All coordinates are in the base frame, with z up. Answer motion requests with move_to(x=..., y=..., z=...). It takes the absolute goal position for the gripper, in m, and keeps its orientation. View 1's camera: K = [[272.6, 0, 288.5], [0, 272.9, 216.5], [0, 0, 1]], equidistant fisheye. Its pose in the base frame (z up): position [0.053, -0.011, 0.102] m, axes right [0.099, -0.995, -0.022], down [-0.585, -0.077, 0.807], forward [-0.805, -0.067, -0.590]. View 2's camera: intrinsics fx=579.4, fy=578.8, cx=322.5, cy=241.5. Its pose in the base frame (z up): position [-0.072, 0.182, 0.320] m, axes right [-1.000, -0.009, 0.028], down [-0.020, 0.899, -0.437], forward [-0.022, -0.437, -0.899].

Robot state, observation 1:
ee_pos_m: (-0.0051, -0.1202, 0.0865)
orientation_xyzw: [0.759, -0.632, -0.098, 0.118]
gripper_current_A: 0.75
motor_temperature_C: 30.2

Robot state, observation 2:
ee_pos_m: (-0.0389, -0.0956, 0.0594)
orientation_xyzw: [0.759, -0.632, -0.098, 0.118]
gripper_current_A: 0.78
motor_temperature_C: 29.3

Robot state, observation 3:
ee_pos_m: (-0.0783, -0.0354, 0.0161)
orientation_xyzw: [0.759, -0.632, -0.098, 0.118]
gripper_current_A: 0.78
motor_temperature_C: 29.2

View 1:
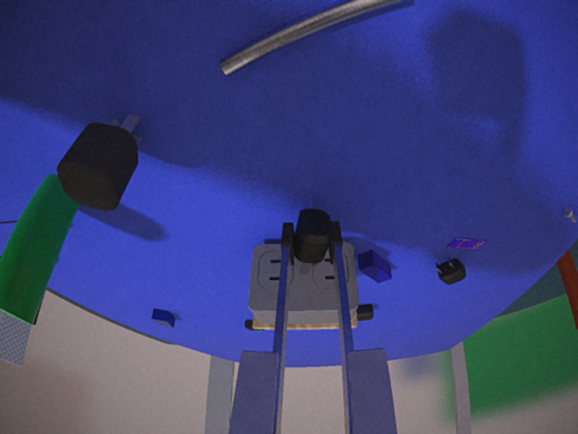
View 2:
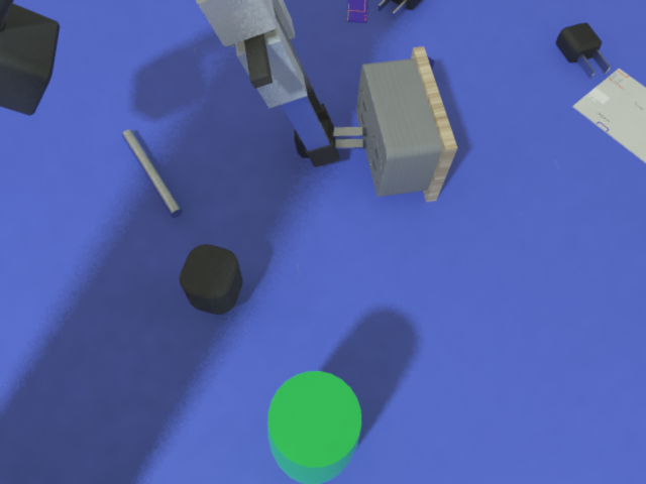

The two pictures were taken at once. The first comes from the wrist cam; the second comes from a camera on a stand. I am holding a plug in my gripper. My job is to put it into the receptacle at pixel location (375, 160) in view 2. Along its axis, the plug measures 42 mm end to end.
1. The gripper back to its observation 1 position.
move_to(x=-0.0051, y=-0.1202, z=0.0865)
